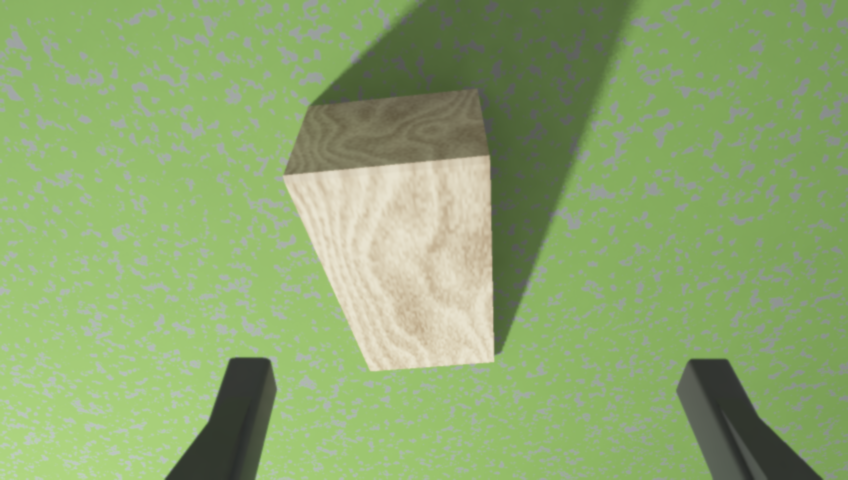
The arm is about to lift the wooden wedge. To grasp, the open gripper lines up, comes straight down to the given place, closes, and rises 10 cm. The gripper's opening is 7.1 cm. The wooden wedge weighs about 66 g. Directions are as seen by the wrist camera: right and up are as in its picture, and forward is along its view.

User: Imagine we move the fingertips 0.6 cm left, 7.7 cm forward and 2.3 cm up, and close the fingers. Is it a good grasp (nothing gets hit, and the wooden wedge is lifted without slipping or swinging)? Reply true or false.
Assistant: true

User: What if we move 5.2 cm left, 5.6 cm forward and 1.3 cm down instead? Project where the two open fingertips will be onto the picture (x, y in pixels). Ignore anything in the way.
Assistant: [131, 376] and [395, 377]

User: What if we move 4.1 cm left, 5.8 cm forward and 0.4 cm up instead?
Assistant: [178, 311] and [439, 312]
